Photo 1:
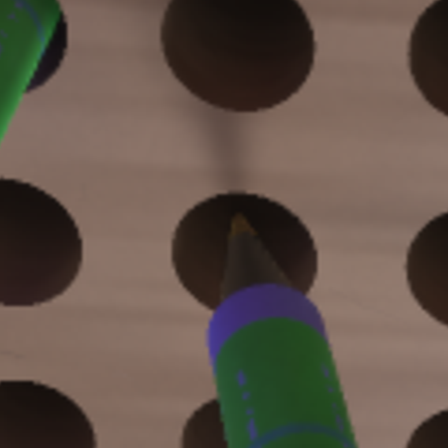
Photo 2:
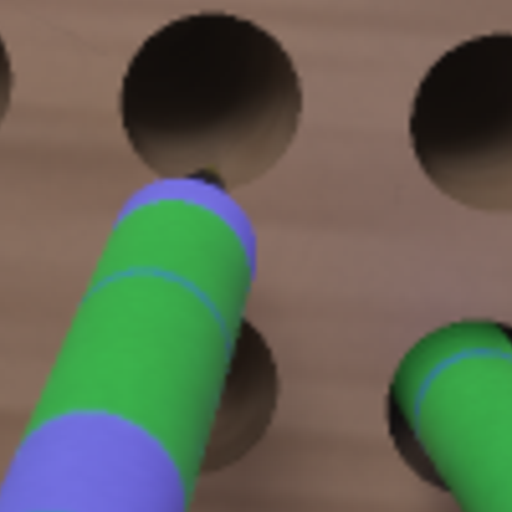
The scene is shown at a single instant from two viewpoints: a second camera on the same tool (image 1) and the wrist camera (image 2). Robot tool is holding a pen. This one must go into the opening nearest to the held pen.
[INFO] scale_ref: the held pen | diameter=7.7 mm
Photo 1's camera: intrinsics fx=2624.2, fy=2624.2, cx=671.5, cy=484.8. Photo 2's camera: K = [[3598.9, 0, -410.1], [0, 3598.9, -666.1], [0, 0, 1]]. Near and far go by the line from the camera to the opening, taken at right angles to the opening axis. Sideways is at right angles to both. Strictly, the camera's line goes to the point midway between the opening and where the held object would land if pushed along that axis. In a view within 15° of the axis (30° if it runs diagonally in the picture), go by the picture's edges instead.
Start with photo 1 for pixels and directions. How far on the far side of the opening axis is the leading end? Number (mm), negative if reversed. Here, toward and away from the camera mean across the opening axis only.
-3.6
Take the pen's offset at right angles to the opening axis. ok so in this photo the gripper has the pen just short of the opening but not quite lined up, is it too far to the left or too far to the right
too far to the left
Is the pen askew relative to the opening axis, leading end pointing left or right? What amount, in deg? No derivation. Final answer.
left, 14°
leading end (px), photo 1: [238, 219]
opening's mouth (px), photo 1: [244, 257]
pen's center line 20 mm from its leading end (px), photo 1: [273, 366]
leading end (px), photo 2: [211, 171]
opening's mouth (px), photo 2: [211, 102]
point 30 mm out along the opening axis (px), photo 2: [307, 261]
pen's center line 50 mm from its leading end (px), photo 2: [107, 464]
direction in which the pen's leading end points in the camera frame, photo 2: [0.26, -0.04, 0.97]
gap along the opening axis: 1.2 mm
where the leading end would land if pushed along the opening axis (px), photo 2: [208, 166]
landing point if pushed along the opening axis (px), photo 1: [240, 211]
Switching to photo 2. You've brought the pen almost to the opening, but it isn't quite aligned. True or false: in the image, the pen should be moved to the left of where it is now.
False
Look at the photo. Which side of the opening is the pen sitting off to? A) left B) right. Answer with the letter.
A
